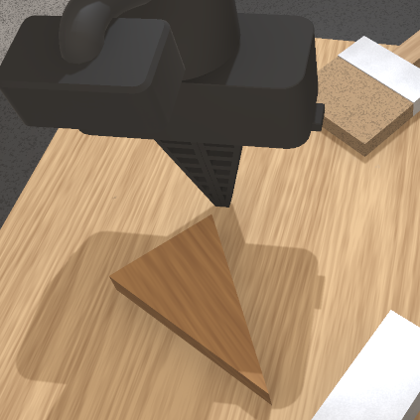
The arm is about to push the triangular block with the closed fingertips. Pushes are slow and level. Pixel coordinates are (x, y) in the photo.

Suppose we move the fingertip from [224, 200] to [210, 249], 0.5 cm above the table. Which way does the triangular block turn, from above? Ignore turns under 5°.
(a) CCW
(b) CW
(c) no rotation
c
